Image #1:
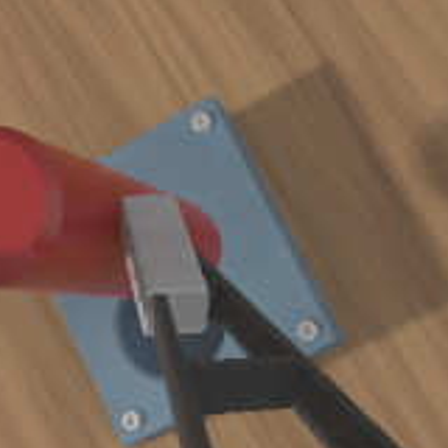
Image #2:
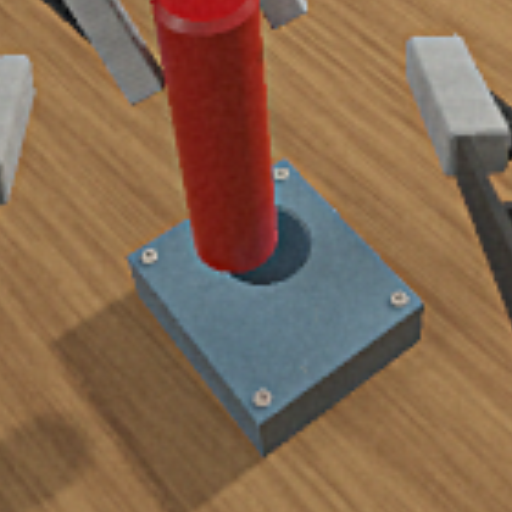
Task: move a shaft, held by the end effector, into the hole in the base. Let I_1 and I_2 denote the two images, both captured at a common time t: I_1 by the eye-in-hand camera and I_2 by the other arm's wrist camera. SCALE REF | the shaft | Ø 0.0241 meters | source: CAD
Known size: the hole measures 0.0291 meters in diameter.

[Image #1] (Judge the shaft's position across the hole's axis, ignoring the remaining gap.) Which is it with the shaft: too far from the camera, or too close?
Too close to the camera, 4.5 mm.

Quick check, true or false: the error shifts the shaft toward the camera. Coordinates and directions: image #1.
True

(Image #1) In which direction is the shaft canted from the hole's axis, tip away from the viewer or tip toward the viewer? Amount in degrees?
0.5 deg toward

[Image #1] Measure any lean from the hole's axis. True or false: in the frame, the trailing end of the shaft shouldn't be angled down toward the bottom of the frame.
True

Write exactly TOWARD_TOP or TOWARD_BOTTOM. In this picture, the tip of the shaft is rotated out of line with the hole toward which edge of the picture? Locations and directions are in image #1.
TOWARD_TOP
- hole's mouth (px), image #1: x=171, y=322
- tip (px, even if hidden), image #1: x=173, y=250
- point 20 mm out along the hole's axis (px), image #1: x=148, y=319
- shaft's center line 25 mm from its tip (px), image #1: x=139, y=242
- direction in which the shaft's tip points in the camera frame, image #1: [0.29, 0.06, 0.96]
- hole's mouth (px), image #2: x=262, y=243
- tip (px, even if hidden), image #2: x=236, y=241
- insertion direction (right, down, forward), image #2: [-0.01, 0.64, 0.77]
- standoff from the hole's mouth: 27.9 mm
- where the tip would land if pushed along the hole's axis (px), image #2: x=243, y=290
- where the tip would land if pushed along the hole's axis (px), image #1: x=202, y=261

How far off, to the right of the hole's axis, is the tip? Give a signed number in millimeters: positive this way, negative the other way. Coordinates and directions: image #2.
-7.9

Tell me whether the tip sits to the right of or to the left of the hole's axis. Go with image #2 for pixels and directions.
left
